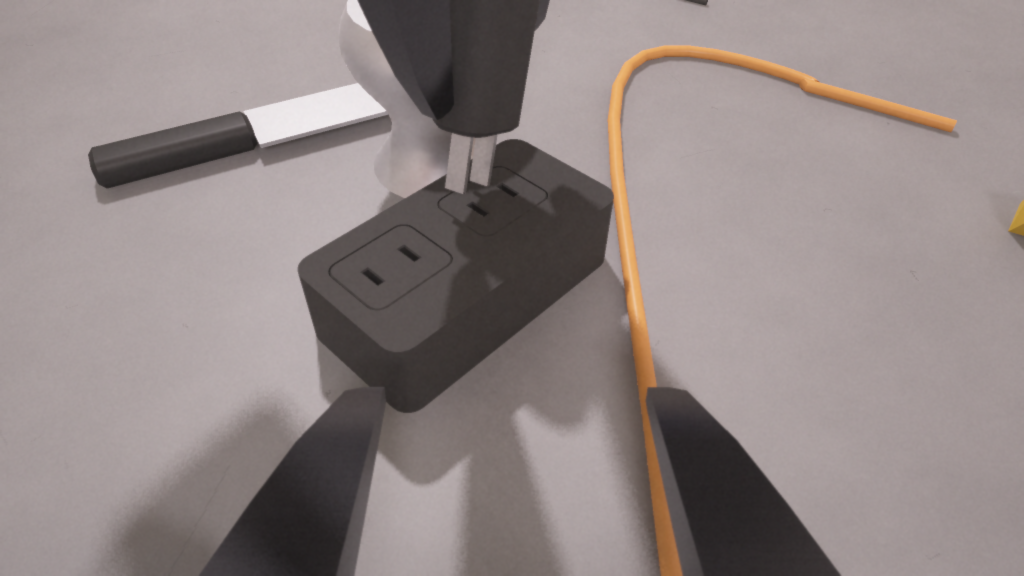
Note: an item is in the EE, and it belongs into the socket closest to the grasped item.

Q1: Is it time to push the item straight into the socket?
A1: Not yet. Swing the item's back end 9 deg left and 20 deg closer to the camera, pivoting on its leading end. Twist it 11 deg clockwise, as seen from its back end. Move the item 7.5 mm right and 0.8 mm farther from the camera. Then guide it straight in.
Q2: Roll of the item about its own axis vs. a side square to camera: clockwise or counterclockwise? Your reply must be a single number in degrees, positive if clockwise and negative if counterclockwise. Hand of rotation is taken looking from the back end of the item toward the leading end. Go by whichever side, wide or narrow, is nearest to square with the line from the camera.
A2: 32
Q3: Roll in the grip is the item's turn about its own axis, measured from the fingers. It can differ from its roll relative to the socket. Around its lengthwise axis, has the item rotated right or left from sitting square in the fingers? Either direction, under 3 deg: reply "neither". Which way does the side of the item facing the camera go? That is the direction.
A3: neither
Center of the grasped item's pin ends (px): (467,187)
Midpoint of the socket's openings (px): (493,199)
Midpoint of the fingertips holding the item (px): (487,68)
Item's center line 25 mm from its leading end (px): (479,102)
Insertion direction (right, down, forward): [-0.01, 0.70, 0.72]
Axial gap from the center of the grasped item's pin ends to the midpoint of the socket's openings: 5.1 mm
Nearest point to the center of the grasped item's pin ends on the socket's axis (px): (493,185)
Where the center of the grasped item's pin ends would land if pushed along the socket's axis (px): (468,201)
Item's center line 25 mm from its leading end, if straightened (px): (464,113)
